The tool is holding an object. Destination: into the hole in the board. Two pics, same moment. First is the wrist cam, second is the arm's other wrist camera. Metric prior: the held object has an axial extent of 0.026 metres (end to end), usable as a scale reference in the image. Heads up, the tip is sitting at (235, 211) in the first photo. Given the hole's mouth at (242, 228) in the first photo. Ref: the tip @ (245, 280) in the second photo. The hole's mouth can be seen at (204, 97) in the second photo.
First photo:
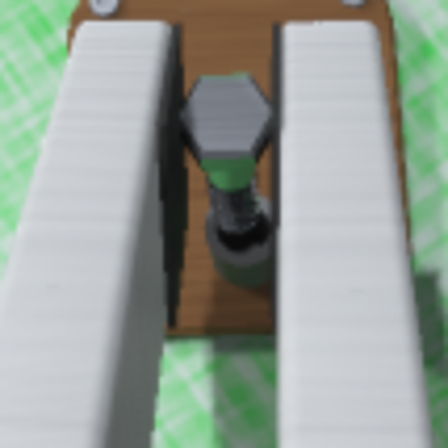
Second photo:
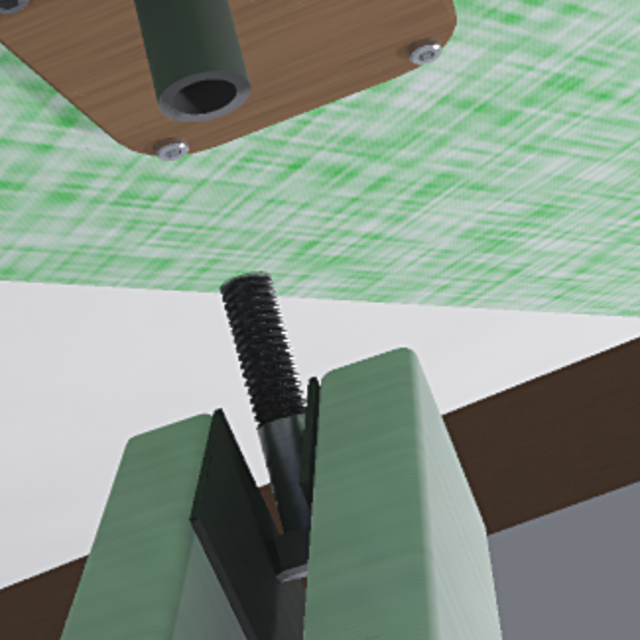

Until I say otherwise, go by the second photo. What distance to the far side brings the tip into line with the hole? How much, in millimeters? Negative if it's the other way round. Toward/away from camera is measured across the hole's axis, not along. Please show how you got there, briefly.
Tip at (245, 280), hole at (204, 97)
Gap along the axis ≈ 20.9 mm
Pushed straight in, it lands at (197, 85)
Its miss has a component of 13.2 px to the near side
Scale that way ≈ 5.28 px/mm
Offset = 13.2 / 5.28 = 2.5 mm
=> 2.5
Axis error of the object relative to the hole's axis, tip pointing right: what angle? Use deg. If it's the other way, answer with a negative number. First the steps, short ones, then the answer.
Tip at (245, 280)
20 mm back along its center line: (304, 497)
If it were straight, that would be at (297, 494)
The difference has a component of 5.5 px right
At about 11.88 px/mm, that's 5.5 / 11.88 = 0.5 mm
Its rear end leans asin(0.5 / 20) = 1° that way, so its tip points left
=> -1
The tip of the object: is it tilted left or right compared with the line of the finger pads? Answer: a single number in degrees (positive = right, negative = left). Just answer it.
0
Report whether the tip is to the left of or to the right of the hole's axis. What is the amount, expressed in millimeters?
0.5 mm left
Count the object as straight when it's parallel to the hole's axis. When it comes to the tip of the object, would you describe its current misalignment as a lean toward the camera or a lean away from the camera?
Toward
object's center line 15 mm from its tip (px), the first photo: (230, 160)
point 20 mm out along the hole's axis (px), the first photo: (237, 189)
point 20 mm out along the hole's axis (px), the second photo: (250, 280)
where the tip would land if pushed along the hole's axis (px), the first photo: (241, 248)
